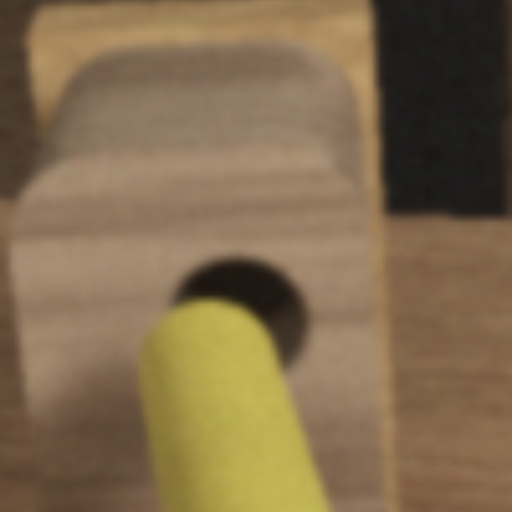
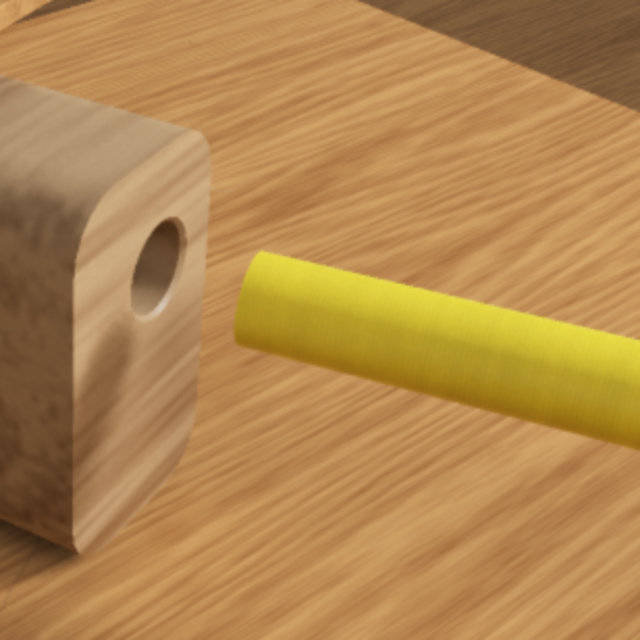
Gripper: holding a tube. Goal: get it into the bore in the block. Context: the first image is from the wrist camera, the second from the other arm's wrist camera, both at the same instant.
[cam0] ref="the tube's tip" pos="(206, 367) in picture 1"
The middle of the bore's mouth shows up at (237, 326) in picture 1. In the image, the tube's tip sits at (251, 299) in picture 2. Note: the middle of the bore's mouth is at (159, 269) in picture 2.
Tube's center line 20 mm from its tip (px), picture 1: (227, 448)
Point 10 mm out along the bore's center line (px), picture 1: (234, 363)
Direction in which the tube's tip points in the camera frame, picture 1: [-0.19, -0.39, 0.90]
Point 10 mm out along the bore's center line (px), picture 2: (222, 291)
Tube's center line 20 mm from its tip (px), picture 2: (399, 335)
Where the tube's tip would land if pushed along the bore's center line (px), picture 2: (151, 265)
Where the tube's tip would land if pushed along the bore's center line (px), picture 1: (212, 311)

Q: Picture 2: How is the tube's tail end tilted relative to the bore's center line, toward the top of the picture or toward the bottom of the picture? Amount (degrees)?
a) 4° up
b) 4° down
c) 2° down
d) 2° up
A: a

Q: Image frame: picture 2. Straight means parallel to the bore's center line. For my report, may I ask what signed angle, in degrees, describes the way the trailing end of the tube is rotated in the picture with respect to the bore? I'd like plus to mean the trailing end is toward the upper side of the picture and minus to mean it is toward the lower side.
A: +4°

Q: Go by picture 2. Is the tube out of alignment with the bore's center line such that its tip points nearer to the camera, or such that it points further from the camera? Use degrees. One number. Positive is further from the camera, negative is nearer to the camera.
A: -6

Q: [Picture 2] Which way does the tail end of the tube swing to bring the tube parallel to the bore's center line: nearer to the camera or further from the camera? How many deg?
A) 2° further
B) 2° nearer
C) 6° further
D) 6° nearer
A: D

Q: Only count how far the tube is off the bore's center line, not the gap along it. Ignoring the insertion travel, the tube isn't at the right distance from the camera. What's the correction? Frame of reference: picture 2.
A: Move it farther from the camera.

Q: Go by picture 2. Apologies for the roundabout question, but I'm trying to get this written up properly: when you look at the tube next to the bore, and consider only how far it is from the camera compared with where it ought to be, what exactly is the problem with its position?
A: It's too close to the camera
